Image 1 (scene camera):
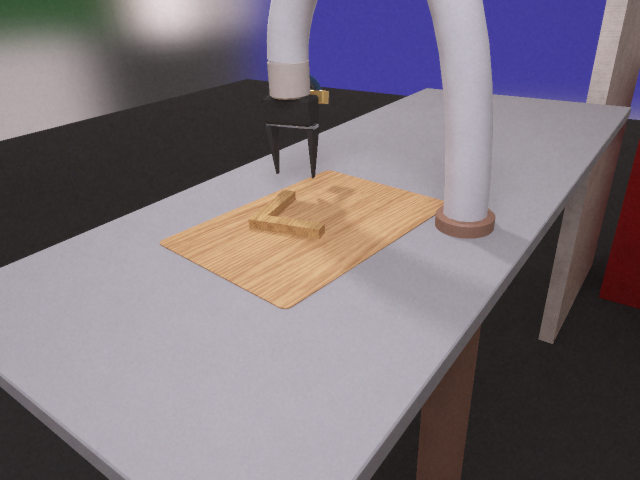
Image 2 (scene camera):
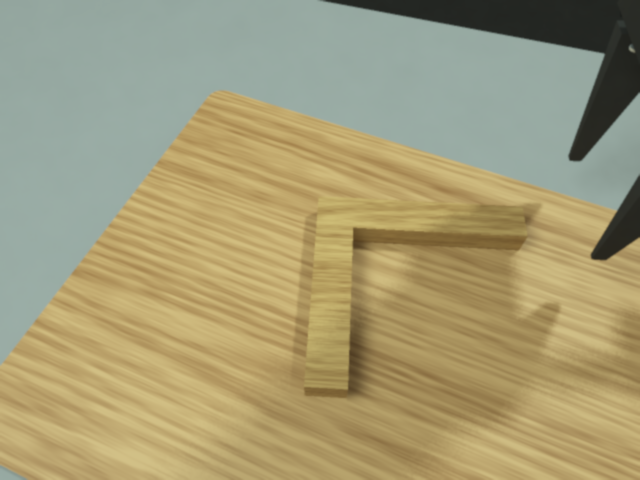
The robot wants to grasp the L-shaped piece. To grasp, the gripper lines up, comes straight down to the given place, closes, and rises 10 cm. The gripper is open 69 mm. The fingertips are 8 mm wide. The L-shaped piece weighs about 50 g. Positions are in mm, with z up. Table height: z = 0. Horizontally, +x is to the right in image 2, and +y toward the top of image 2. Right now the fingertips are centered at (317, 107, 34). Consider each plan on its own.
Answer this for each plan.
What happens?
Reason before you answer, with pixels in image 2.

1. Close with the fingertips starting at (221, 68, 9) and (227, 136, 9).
Open fingertips: (421, 284) and (419, 191)
Their height above the table: 9 mm
Way in: clear.
The fingers overlap it by 7 mm from their tips.
Width at the pads: 22 mm
Once gripped, the pads press on it head-on.
Weight: about 50 g
Center of mass: (382, 257), 36 mm horizontally from the middle of where it's gripped
The pads can hold that.
Answer: It's held firmly, and lifts cleanly.

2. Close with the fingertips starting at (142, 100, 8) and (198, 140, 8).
Open fingertips: (288, 239) and (374, 187)
Their height above the table: 8 mm
Way in: clear.
The fingers overlap it by 9 mm from their tips.
They meet a corner or a slope.
That's too steep for friction to hold.
Answer: It slips out as the fingers close.
